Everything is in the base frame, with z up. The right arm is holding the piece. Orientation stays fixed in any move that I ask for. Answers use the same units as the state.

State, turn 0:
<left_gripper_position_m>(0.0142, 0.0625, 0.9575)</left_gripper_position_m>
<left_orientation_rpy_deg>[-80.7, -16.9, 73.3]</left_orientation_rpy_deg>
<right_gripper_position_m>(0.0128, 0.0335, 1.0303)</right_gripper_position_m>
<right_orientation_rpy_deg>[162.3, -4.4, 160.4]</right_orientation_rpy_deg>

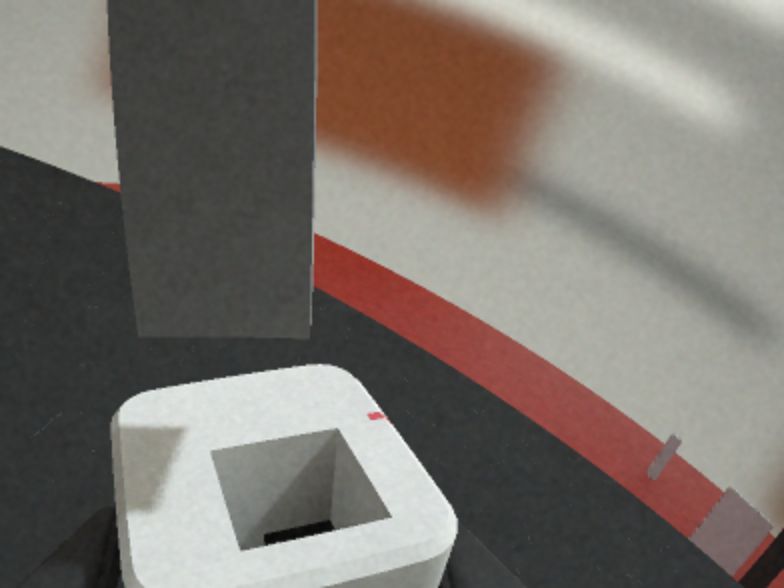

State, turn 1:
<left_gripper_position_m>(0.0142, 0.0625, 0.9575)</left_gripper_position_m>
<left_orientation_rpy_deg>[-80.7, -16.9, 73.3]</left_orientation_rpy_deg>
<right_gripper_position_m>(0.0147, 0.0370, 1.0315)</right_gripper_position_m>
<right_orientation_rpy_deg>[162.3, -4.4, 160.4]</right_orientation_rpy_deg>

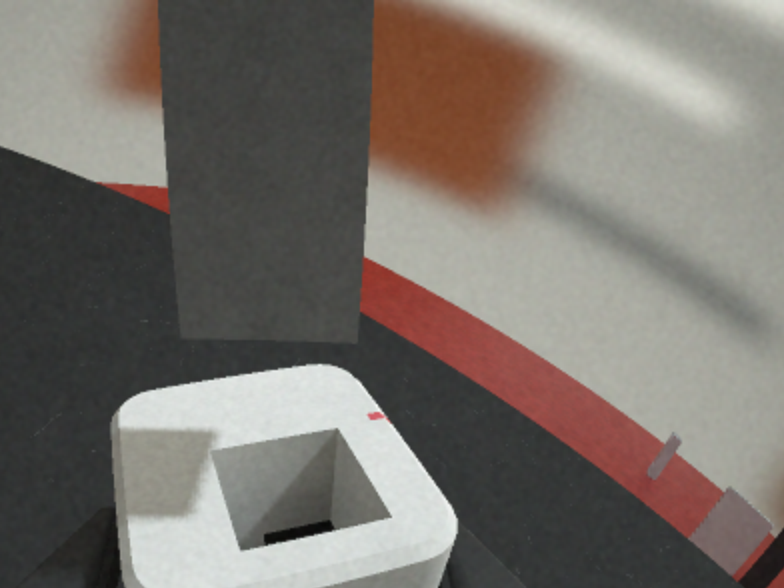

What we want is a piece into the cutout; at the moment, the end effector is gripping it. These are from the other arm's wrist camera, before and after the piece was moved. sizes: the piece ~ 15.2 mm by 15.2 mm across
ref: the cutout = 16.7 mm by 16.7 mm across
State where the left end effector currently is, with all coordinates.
(0.0142, 0.0625, 0.9575)
